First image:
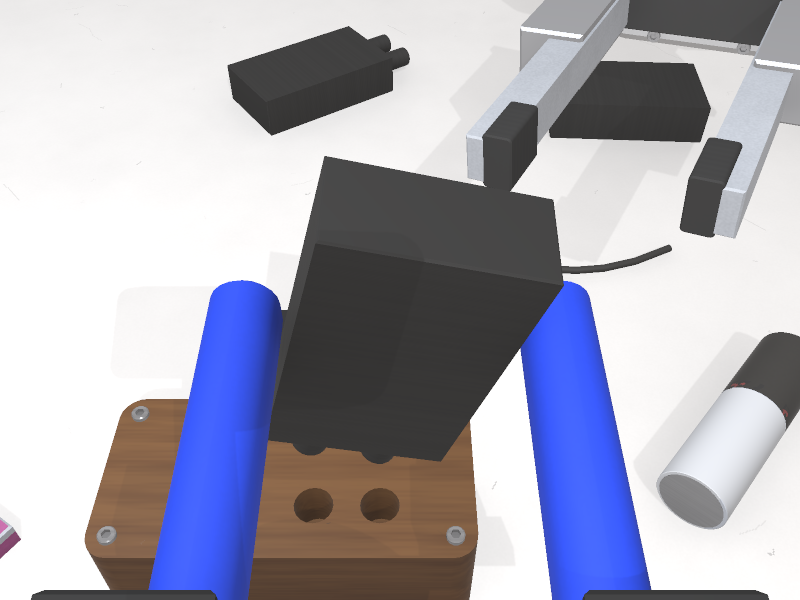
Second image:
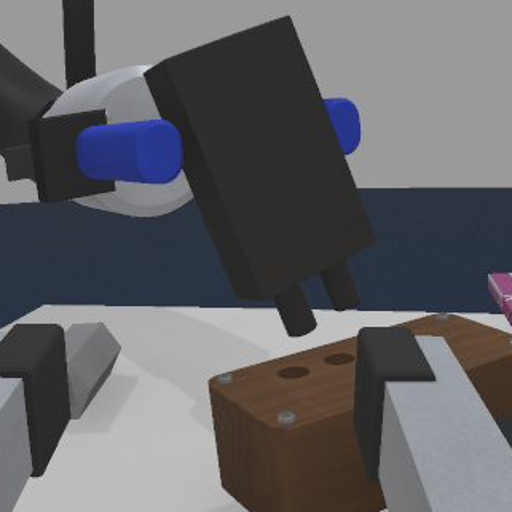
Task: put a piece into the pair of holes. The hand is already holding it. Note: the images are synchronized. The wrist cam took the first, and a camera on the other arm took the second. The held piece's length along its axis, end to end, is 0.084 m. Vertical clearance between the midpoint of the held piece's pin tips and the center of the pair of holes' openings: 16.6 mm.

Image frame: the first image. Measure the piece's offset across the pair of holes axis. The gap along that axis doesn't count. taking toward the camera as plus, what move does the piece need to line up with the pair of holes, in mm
+6.8 mm
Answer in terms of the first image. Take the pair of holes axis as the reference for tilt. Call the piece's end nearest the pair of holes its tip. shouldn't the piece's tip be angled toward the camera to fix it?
yes
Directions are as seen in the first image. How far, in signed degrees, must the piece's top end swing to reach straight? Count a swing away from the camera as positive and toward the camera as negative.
+11°
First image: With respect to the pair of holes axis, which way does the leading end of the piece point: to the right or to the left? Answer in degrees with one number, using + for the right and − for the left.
-13
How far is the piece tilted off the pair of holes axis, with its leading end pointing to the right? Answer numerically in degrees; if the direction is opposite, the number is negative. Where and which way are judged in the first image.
-13
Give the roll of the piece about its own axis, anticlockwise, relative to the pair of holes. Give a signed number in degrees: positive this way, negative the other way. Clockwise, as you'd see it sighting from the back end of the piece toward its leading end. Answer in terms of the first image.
0
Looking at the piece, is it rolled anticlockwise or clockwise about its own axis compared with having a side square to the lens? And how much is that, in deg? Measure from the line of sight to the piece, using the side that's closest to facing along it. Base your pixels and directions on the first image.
Anticlockwise, 18°
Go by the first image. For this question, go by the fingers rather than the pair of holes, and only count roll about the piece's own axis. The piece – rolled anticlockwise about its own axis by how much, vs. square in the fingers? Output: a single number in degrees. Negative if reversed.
-1
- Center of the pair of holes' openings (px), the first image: (346, 505)
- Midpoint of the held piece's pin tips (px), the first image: (343, 443)
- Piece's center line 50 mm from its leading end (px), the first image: (392, 332)
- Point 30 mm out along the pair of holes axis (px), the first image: (340, 434)
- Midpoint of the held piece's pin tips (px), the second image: (326, 318)
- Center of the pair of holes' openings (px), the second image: (316, 365)
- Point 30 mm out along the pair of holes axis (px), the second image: (309, 269)
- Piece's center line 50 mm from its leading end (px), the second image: (261, 155)
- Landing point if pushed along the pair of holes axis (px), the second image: (329, 371)
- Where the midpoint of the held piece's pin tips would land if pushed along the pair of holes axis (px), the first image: (346, 481)
